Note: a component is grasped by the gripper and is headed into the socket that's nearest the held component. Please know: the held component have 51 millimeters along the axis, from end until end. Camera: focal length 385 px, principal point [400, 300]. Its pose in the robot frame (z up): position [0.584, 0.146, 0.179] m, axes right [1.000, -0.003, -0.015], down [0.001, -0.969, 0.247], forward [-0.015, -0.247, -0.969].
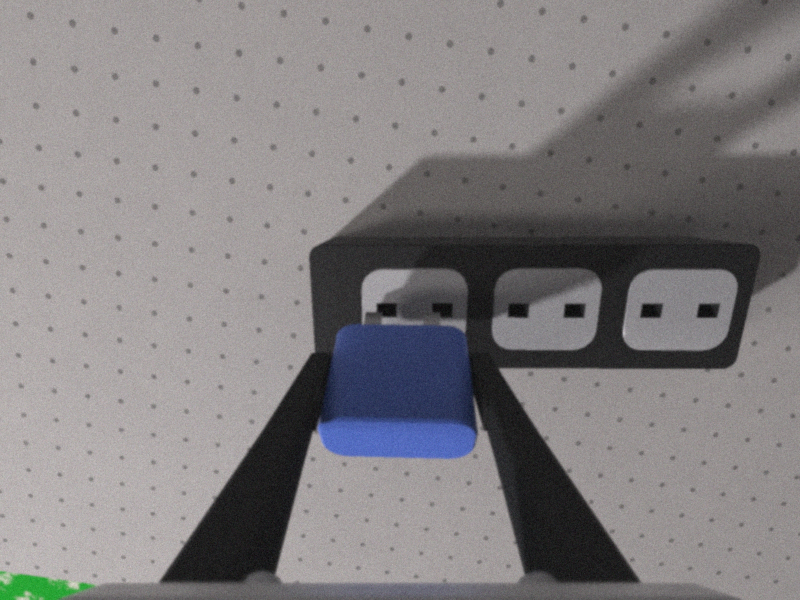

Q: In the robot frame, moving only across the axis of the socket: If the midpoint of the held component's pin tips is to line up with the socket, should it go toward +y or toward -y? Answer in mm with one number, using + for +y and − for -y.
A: 0.6
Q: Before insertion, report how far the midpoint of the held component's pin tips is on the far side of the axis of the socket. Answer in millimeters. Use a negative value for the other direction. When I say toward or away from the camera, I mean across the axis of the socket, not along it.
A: 0.5
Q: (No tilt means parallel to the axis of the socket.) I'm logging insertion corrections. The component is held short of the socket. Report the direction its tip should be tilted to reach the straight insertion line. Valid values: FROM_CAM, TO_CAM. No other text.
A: FROM_CAM
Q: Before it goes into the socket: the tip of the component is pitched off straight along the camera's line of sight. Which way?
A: Toward the lens
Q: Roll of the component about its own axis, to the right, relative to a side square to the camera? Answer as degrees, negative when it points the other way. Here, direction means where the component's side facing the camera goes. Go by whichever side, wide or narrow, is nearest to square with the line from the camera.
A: -2.2
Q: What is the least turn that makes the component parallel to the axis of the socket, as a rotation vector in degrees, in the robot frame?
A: [-28, 1, 0]
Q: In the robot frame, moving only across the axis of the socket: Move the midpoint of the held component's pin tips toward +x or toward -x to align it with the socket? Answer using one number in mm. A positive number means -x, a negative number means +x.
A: -4.7
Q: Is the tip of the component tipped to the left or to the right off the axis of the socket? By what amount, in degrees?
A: 1.9° right
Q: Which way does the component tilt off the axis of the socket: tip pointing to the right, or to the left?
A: right
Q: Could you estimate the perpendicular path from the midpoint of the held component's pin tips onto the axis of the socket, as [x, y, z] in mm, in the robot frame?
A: [4.7, 0.6, 0.0]
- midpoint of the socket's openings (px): [414, 310]
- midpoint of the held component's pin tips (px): [402, 315]
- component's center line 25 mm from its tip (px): [400, 367]
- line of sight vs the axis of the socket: 15.9°
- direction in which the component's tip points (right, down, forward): [0.03, -0.68, 0.73]
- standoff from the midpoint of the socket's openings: 4.4 mm
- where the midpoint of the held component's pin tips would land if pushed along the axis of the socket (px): [402, 311]
